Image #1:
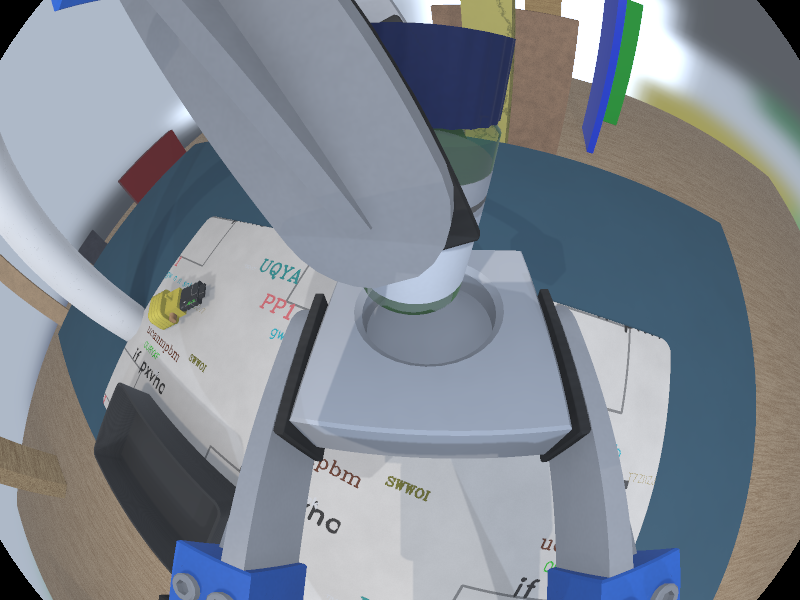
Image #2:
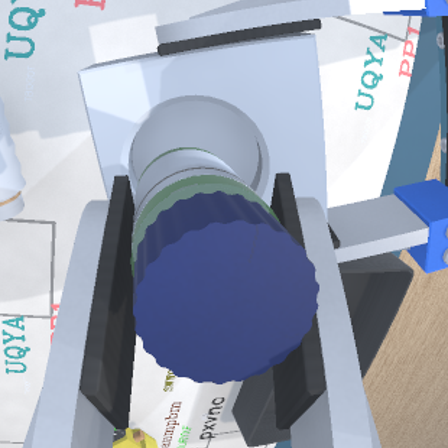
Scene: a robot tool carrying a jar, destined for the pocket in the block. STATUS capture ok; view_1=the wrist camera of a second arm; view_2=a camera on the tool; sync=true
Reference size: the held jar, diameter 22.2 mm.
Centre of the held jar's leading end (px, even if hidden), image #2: [186, 195]

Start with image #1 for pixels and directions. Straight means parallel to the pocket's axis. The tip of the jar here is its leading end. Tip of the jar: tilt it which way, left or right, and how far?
7.0° to the right

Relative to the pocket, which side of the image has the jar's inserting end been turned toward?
Left

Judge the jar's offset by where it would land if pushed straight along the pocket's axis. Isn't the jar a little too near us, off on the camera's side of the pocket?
No

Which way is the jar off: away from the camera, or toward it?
away
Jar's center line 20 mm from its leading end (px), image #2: [197, 224]
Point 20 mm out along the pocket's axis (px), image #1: [425, 225]

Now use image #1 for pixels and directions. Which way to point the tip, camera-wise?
Toward the camera.

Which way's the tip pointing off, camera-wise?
Away from the camera.
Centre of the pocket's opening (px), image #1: [428, 302]
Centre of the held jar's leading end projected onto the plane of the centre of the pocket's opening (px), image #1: [412, 295]
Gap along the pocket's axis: 5 mm
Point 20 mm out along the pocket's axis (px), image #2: [193, 207]
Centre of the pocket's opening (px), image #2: [195, 169]
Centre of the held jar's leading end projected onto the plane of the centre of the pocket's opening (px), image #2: [186, 186]
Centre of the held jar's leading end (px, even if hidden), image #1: [411, 278]
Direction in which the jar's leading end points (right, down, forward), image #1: [-0.03, 0.60, 0.80]
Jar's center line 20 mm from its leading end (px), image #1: [417, 204]

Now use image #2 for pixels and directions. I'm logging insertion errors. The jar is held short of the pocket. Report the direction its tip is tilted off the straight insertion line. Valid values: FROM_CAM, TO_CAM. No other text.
FROM_CAM

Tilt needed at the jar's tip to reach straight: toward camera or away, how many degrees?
Toward, 9.5°

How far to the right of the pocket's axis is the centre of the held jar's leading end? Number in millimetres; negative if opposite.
-2

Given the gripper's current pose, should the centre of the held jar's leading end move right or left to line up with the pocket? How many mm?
Right, 2 mm
